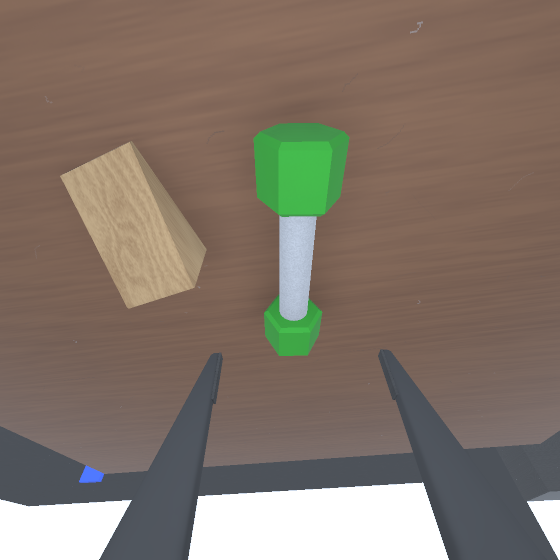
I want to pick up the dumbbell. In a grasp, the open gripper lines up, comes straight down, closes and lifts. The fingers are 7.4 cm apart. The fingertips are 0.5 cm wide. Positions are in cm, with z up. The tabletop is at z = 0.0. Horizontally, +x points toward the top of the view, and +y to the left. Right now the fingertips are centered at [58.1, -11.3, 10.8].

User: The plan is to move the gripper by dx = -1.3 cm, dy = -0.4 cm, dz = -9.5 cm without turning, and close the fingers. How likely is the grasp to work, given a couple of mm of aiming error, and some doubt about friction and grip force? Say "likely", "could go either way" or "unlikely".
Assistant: likely

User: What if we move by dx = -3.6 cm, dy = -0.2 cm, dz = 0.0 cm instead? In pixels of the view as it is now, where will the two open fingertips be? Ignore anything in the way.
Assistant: [234, 391] and [366, 388]

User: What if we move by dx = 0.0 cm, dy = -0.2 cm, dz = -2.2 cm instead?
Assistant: [231, 319] and [370, 316]

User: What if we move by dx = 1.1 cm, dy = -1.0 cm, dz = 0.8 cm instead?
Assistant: [240, 356] and [414, 353]

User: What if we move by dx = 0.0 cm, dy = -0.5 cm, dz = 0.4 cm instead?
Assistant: [232, 362] and [392, 359]
